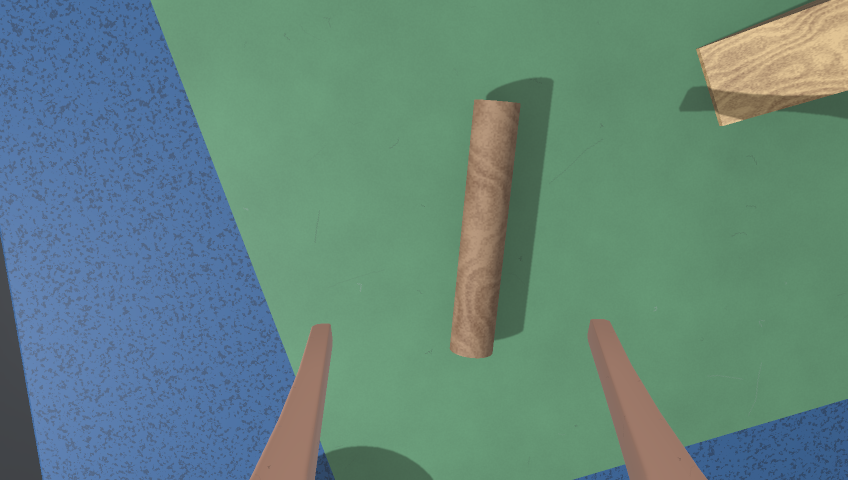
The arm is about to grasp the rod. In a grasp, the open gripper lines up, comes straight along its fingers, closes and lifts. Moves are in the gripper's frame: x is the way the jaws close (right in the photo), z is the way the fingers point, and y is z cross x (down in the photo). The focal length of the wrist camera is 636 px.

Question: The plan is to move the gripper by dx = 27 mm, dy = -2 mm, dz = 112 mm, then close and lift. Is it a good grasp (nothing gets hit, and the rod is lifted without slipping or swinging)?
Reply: Yes.
